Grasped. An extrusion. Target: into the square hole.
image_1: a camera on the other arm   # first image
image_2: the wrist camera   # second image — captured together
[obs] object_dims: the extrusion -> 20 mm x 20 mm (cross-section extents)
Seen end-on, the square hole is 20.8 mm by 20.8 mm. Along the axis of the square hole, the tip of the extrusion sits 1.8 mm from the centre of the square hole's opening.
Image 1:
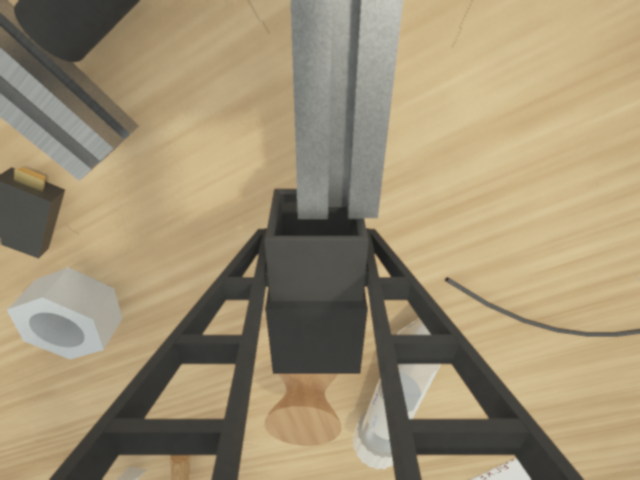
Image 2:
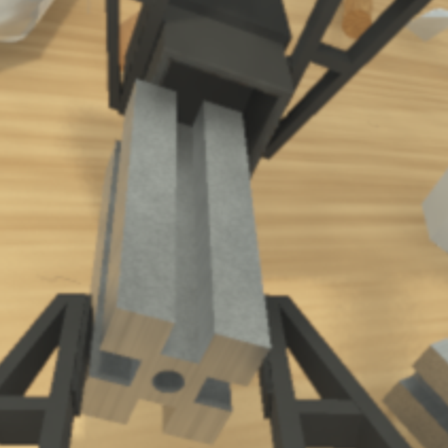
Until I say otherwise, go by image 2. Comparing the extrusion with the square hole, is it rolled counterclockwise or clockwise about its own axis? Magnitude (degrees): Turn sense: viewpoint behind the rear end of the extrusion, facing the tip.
1° counterclockwise
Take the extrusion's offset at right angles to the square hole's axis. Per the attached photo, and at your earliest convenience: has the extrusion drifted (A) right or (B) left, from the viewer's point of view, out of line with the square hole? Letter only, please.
B
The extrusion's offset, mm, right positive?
-6 mm
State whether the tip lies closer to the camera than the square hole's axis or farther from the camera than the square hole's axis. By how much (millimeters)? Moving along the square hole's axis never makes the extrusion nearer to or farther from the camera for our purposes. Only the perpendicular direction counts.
1 mm farther
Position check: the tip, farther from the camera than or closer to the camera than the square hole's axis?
Farther
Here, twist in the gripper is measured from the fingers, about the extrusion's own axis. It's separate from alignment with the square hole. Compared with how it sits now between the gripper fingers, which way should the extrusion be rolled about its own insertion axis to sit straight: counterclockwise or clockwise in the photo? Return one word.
counterclockwise
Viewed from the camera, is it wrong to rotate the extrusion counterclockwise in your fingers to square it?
No
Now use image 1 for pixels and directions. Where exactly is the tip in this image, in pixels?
[335, 198]
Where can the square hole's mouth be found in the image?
[316, 211]
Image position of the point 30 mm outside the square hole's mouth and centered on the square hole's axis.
[316, 95]
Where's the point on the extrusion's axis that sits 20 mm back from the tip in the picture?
[338, 125]
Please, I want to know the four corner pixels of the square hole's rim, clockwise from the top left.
[280, 191], [352, 191], [359, 234], [273, 234]
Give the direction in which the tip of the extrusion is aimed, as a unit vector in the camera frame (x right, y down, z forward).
[0.00, 0.80, 0.60]
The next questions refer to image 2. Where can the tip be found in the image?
[171, 143]
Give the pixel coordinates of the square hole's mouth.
[204, 130]
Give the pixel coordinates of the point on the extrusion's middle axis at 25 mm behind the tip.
[170, 220]
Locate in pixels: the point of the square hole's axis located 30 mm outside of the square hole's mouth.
[209, 223]
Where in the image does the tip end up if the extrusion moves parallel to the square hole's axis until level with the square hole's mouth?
[171, 138]
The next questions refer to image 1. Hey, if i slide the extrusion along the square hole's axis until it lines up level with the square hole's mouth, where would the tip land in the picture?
[335, 203]
